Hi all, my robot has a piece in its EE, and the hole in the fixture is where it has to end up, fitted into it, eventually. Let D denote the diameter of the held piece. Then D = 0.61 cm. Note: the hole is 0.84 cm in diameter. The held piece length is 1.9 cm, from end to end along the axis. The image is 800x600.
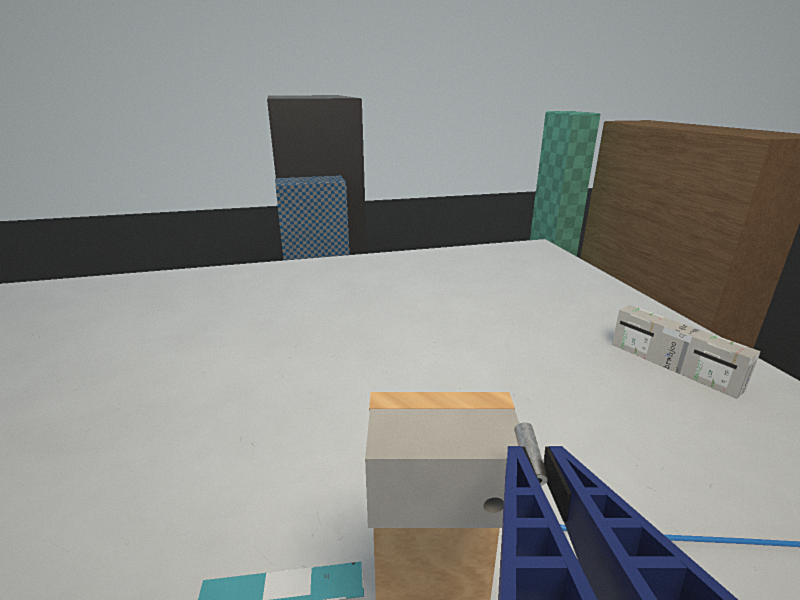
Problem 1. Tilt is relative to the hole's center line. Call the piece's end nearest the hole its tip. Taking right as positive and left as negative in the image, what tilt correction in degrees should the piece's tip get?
-3.0°
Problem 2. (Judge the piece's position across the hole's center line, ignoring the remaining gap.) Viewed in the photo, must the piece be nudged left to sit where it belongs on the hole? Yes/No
Yes
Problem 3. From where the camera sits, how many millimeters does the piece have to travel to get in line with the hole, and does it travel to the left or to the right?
17.3 mm, to the left
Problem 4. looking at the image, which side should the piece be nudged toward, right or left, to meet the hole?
left
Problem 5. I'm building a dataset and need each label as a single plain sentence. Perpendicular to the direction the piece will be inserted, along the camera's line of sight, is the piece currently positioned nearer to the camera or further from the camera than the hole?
It is positioned nearer to the camera.
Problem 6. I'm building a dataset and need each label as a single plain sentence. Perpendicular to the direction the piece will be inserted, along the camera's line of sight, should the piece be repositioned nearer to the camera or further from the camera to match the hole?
It should be repositioned further from the camera.
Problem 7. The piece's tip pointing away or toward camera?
toward
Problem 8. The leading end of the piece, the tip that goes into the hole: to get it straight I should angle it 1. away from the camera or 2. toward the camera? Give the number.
1
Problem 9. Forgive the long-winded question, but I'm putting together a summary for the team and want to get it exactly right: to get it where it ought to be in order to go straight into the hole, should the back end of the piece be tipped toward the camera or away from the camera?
Toward
